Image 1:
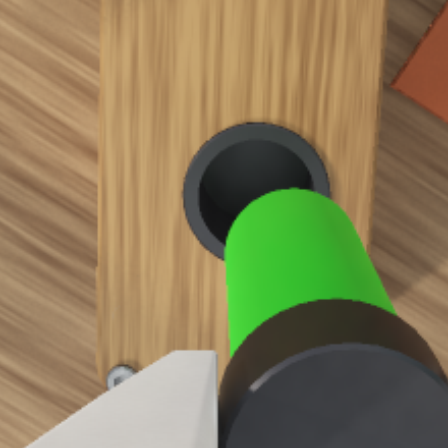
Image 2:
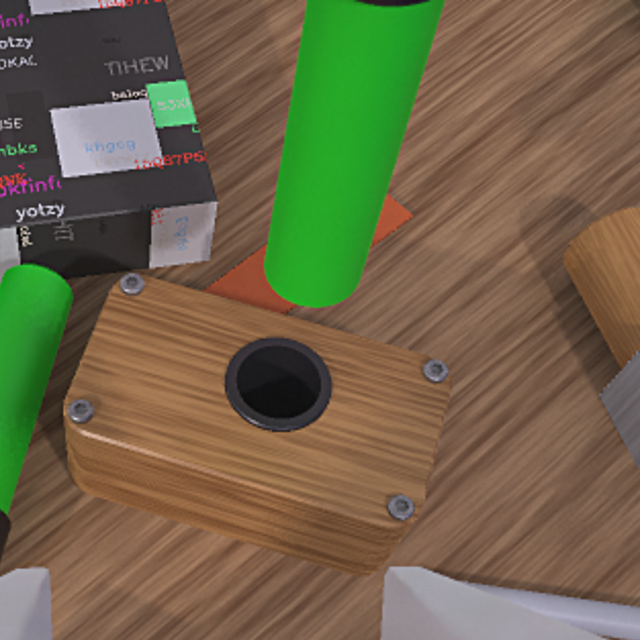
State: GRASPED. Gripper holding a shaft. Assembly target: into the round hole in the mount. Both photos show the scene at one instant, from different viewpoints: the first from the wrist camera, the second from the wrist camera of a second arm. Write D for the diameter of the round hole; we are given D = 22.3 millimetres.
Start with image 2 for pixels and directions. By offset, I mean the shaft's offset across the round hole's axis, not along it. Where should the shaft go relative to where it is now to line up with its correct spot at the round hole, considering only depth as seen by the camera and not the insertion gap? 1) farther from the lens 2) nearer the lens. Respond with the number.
2
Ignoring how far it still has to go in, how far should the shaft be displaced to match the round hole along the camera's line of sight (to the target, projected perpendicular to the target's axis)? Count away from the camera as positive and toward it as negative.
-5.1 mm
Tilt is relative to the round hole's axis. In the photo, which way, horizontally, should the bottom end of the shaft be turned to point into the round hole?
Left
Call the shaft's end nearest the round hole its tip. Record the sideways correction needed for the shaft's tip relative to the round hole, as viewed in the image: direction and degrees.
Left, 2°
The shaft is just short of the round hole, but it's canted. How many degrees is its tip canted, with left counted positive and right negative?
-2°
